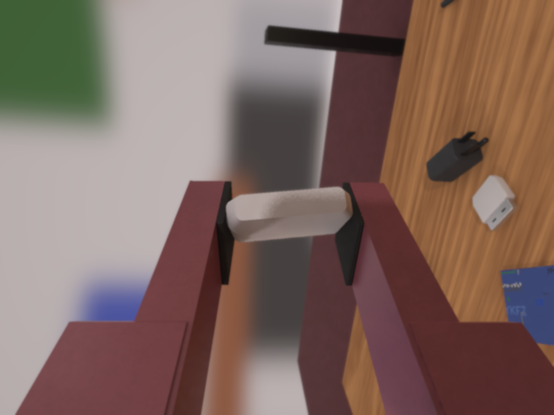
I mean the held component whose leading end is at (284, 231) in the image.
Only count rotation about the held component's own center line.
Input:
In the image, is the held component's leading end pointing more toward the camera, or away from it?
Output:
Away
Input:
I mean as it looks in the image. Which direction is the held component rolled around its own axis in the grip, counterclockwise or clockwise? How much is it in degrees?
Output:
Counterclockwise, 6°
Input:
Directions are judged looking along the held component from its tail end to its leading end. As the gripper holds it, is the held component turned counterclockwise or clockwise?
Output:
Counterclockwise
